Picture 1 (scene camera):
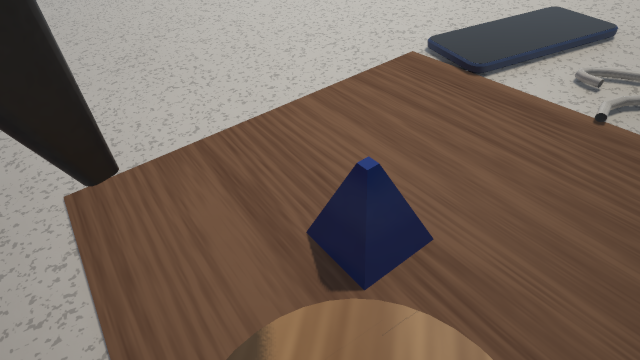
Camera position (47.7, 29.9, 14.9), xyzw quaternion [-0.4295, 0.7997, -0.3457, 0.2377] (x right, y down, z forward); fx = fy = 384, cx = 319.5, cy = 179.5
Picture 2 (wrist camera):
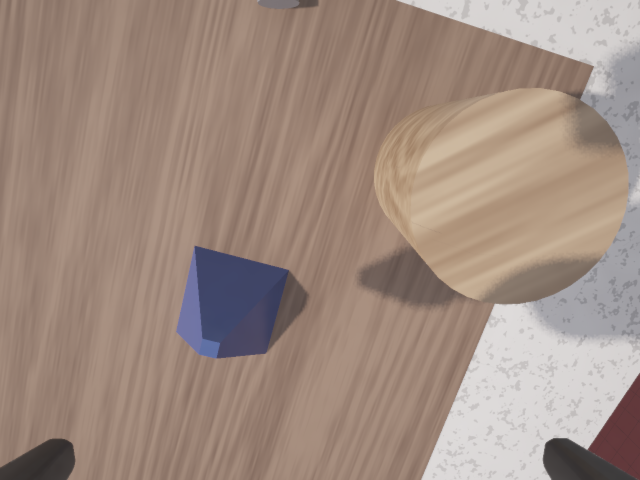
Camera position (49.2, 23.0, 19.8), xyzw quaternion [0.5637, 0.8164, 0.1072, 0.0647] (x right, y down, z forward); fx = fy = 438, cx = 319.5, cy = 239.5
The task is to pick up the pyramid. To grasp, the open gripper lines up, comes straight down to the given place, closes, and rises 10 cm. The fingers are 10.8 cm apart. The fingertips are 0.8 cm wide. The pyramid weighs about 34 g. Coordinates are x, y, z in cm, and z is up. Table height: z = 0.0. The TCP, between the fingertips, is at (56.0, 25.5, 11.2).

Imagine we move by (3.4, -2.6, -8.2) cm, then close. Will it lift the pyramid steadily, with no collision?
No.
